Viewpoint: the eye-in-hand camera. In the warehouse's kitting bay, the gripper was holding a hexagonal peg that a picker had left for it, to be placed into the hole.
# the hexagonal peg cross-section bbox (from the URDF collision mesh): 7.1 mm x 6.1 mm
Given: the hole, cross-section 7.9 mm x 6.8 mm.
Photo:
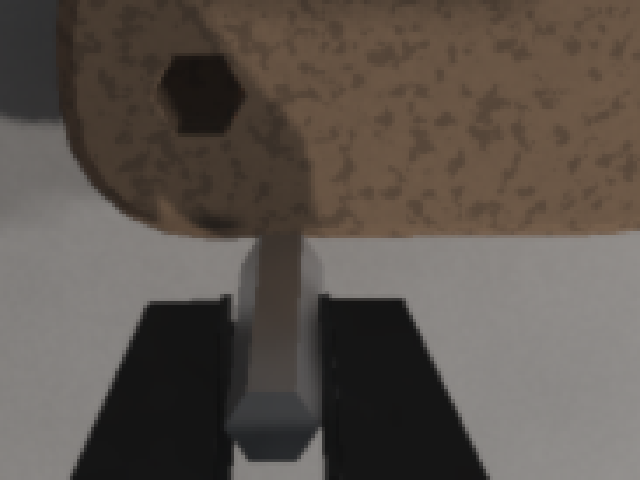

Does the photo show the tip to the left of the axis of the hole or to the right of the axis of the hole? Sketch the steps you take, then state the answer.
Tip at [282, 264], hole at [198, 95]
Gap along the axis ≈ 2.5 mm
Pushed straight in, it lands at [282, 254]
Its miss has a component of 95.8 px right
Scale that way ≈ 11.72 px/mm
Offset = 95.8 / 11.72 = 8.2 mm
Answer: right
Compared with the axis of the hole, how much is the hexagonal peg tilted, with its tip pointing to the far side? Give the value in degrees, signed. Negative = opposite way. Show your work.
If it were straight, the hexagonal peg would be seen about 22° from end-on
It's seen about 28° from end-on
Its rear end leans 28 - 22 = 6° to the far side, so its tip points to the near side
Answer: -6
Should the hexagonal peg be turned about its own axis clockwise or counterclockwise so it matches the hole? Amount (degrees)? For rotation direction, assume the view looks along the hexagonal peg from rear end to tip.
0°
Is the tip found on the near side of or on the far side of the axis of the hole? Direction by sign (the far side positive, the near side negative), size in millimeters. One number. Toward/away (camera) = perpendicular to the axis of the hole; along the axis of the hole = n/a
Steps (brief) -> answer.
Tip at [282, 264], hole at [198, 95]
Gap along the axis ≈ 2.5 mm
Pushed straight in, it lands at [282, 254]
Its miss has a component of 150.7 px to the far side
Scale that way ≈ 11.15 px/mm
Offset = 150.7 / 11.15 = 13.5 mm
Answer: 13.5
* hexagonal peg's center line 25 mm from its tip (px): [272, 424]
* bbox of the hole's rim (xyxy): [154, 55, 243, 135]
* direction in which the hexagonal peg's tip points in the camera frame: [0.02, -0.51, 0.86]
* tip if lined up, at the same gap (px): [197, 104]
